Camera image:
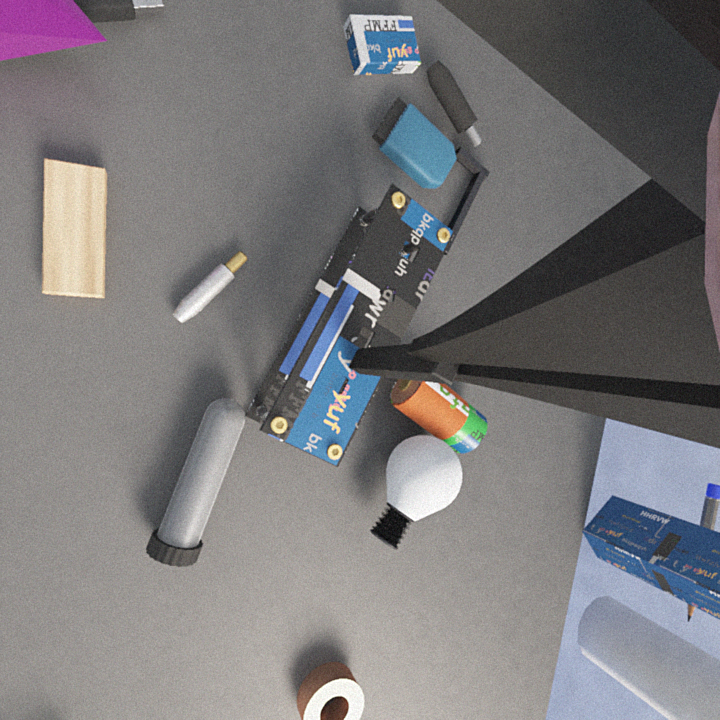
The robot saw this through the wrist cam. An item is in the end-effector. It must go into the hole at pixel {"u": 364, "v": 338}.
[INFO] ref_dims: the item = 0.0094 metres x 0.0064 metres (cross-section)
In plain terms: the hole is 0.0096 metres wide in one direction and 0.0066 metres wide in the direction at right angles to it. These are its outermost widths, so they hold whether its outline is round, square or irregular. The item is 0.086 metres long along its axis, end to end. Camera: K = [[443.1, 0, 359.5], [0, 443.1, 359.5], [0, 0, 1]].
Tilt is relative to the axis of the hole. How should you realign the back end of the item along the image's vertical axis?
Tilt it down
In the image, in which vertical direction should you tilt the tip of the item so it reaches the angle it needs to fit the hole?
Up
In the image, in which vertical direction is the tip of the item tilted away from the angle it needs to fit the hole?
Down
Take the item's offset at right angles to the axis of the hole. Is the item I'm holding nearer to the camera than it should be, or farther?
It's nearer than it should be.
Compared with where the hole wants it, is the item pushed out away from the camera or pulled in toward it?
Pulled in
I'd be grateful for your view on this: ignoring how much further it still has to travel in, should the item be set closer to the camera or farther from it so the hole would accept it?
farther
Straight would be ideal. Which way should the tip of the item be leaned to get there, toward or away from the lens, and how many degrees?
Toward the lens, 8°
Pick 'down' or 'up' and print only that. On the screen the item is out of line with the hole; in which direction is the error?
down
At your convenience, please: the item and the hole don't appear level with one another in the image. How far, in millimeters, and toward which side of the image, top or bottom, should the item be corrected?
Toward the top, 10.0 mm
